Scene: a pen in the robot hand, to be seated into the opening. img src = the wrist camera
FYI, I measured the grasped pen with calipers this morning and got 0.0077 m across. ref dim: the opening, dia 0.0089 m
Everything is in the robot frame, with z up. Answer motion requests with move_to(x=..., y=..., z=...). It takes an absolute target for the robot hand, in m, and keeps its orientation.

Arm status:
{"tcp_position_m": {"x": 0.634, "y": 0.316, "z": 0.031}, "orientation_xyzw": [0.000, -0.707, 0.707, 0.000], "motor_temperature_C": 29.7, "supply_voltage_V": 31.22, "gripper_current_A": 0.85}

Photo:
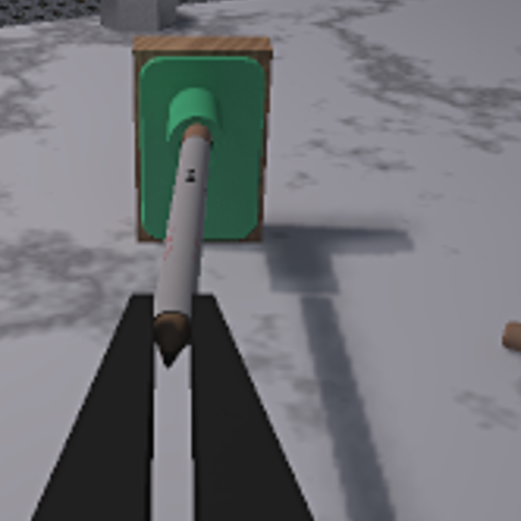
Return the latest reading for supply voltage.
31.22 V

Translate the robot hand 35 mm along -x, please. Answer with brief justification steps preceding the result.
Now at {"x": 0.634, "y": 0.316, "z": 0.031}
Move by {"x": -0.035, "y": 0.000, "z": 0.000}
x: 0.634 - 0.035 = 0.599
y: 0.316 + 0.000 = 0.316
z: 0.031 + 0.000 = 0.031
Answer: move_to(x=0.599, y=0.316, z=0.031)
